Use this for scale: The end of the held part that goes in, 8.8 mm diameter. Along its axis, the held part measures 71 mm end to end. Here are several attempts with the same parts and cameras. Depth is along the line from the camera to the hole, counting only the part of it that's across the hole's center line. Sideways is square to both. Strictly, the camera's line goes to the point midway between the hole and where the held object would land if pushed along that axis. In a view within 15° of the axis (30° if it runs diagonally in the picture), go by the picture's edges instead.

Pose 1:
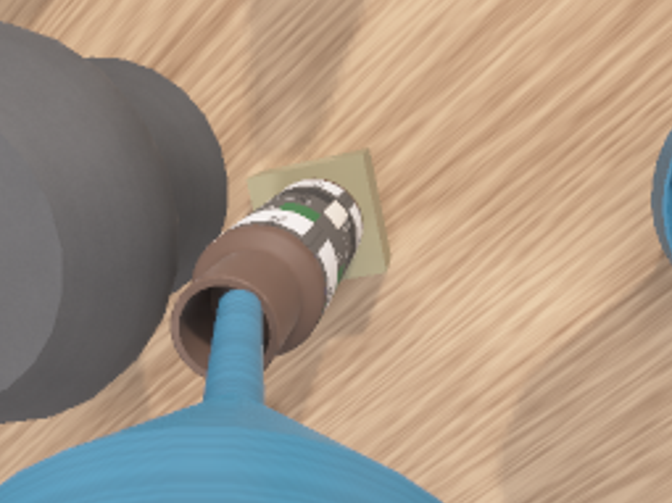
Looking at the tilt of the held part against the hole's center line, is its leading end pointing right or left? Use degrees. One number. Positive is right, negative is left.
-11

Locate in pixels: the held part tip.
[239, 308]

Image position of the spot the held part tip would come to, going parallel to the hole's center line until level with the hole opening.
[243, 304]

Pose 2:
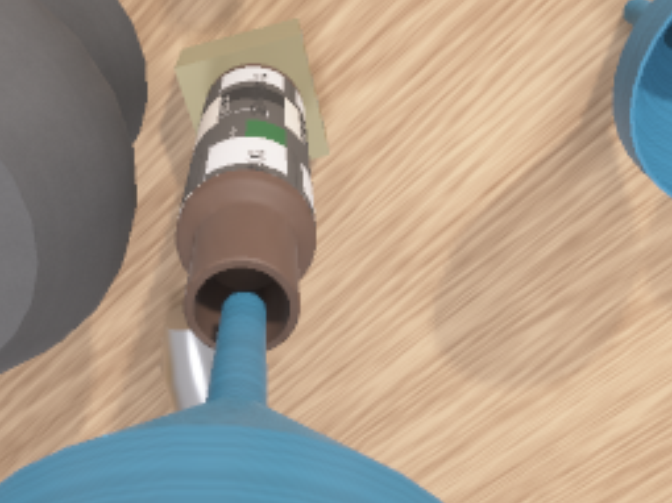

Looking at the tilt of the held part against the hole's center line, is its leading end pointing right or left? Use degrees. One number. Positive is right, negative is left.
1

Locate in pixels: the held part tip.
[243, 310]

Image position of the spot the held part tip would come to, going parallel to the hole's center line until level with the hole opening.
[243, 309]

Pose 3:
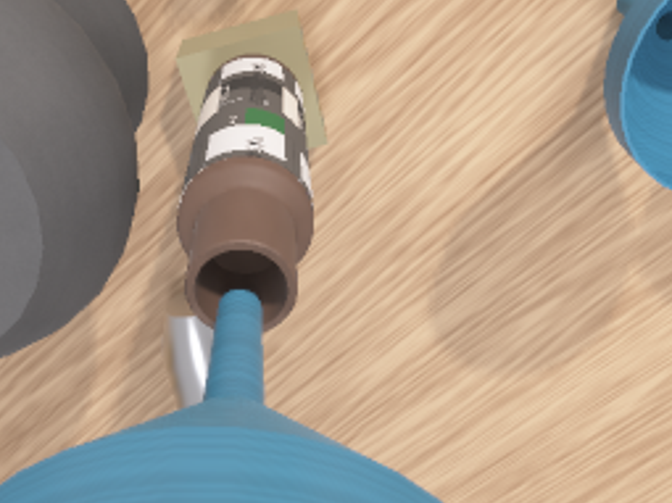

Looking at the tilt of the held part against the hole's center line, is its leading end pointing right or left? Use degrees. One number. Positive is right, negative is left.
0

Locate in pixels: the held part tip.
[239, 308]

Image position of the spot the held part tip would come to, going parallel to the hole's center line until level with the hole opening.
[241, 290]

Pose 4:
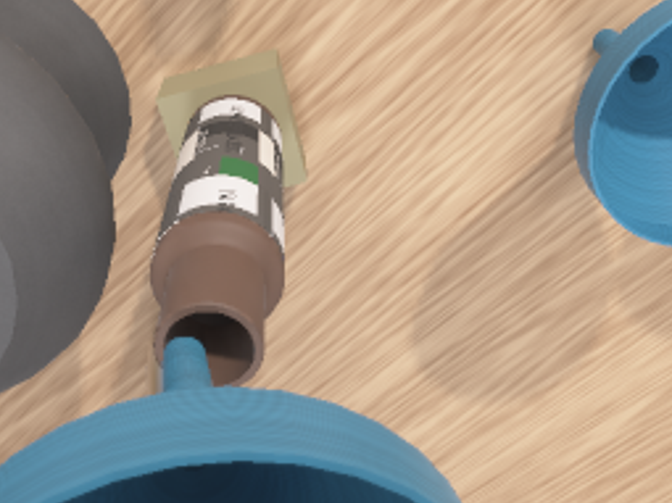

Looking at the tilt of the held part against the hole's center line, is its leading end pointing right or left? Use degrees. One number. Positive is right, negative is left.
-7

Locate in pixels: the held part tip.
[184, 355]

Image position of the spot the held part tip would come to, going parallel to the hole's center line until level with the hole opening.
[186, 343]

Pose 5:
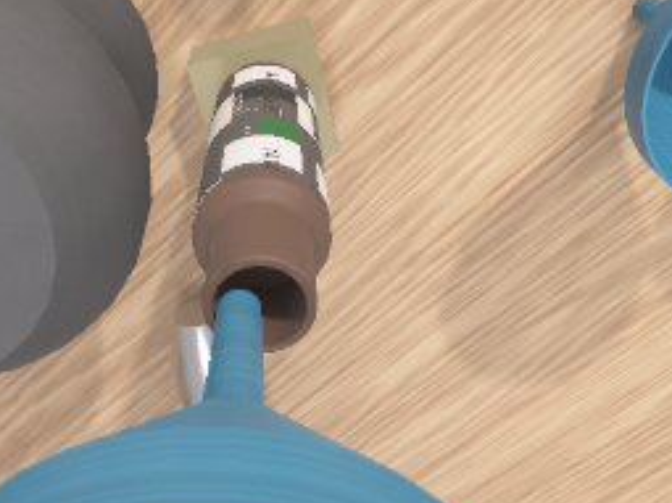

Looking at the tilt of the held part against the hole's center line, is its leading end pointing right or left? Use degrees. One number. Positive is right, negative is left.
0

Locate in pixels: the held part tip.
[239, 308]

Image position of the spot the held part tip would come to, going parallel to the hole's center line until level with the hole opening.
[239, 302]

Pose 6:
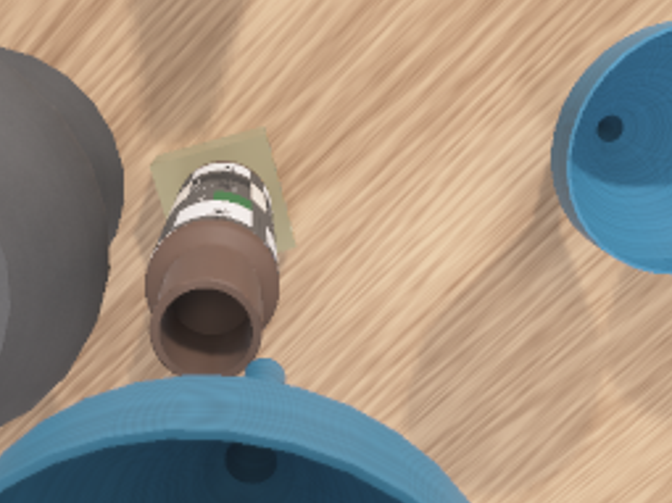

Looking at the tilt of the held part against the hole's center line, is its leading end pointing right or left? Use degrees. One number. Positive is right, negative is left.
5

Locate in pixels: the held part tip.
[264, 376]

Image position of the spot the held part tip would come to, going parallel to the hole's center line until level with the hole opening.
[264, 371]

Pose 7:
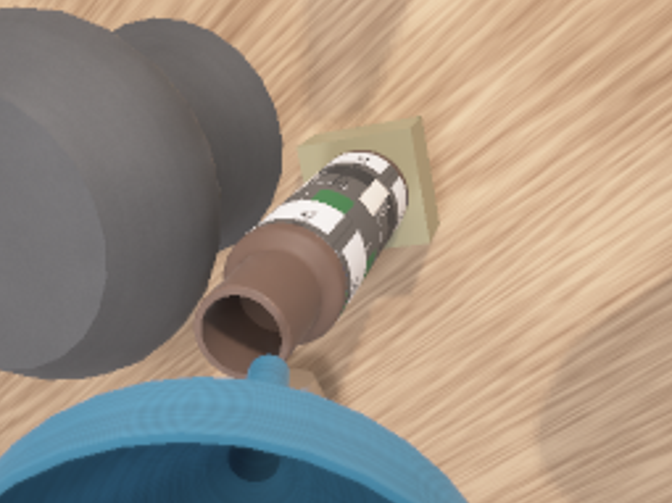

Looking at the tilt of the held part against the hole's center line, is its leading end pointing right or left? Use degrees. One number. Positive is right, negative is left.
-10

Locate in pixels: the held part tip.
[269, 374]

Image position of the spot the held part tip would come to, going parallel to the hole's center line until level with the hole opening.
[288, 347]

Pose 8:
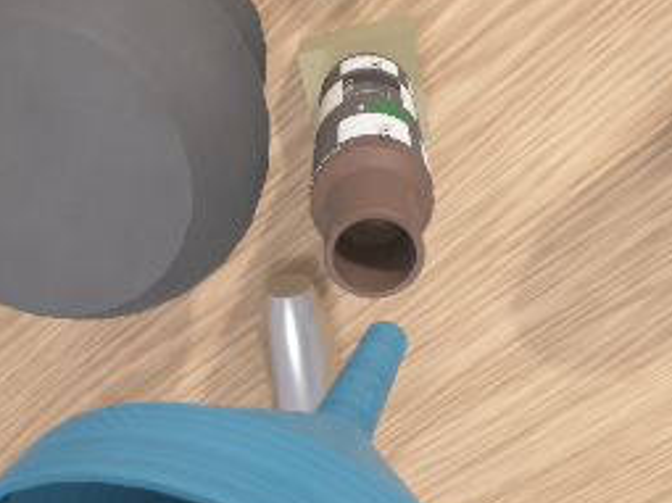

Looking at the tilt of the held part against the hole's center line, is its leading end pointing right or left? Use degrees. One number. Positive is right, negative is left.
16

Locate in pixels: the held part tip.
[386, 340]

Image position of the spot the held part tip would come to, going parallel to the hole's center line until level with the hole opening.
[380, 260]
